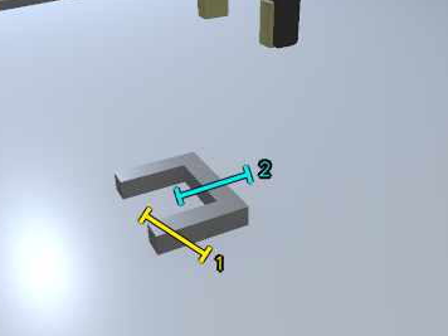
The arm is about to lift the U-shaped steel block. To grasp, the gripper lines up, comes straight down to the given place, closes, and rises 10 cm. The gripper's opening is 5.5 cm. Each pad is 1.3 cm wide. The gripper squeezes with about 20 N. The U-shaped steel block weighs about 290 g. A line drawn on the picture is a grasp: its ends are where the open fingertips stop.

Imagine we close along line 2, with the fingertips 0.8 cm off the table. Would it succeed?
Yes.
